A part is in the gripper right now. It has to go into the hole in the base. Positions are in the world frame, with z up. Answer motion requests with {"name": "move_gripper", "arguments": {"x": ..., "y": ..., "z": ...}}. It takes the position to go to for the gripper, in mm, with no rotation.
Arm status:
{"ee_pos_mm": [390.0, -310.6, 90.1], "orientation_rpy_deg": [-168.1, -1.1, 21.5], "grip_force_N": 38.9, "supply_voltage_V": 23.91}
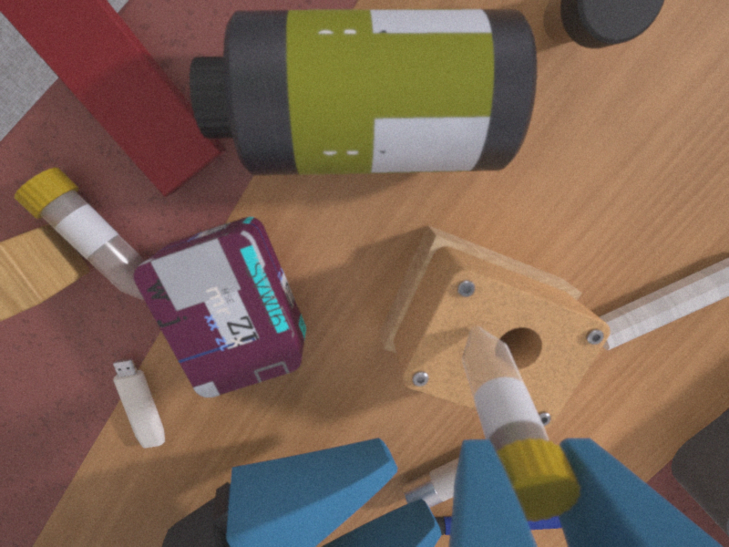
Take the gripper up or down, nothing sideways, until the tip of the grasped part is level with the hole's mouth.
{"name": "move_gripper", "arguments": {"x": 390.0, "y": -310.6, "z": 88.6}}
